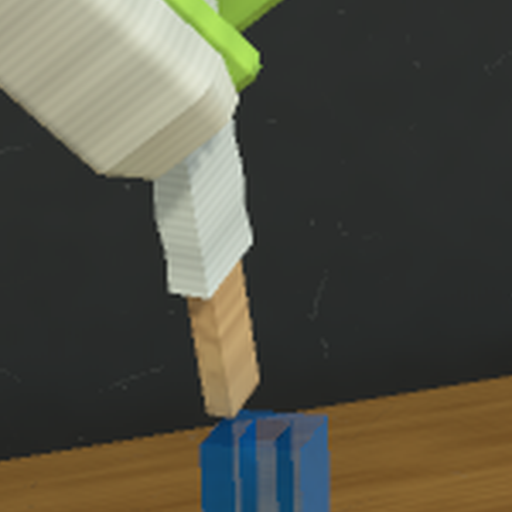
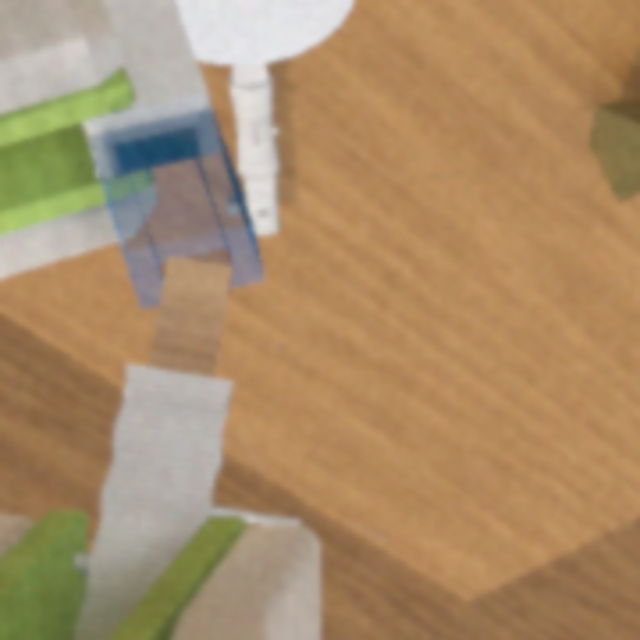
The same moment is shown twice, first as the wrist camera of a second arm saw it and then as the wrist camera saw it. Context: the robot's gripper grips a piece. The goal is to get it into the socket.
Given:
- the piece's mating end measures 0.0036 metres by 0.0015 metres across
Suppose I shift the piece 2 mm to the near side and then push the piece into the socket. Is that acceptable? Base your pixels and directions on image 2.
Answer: Not yet. That move goes the wrong way. Swing the piece's tail end 21 degrees right and 2 degrees to the far side, pivoting on its leading end. Roll it 12 degrees counterclockwise, as seen from its tail end. Shift the piece 2 mm to the far side. Then slide it straight in.
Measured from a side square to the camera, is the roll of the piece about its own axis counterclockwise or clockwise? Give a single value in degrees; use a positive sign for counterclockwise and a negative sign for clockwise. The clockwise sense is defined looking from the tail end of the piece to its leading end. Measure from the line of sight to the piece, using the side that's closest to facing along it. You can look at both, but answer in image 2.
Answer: 3
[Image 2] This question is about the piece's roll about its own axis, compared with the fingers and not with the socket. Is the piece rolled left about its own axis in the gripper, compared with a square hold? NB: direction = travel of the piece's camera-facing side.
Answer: No
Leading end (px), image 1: (233, 398)
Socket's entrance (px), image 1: (265, 429)
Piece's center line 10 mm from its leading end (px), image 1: (207, 241)
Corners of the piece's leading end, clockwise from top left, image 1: (234, 377), (259, 382), (233, 419), (207, 415)
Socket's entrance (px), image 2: (196, 266)
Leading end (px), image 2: (199, 269)
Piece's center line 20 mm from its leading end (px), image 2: (148, 552)
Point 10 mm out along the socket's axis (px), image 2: (239, 395)
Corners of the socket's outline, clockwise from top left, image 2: (159, 263), (229, 247), (233, 268), (164, 285)
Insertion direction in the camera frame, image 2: [-0.38, -0.80, 0.47]
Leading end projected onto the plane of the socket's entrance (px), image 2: (192, 248)
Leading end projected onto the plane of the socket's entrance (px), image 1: (234, 427)
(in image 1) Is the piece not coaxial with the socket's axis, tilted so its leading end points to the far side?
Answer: Yes
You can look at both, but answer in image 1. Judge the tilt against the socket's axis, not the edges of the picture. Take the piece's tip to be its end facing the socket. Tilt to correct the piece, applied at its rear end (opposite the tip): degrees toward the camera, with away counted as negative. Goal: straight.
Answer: -21°
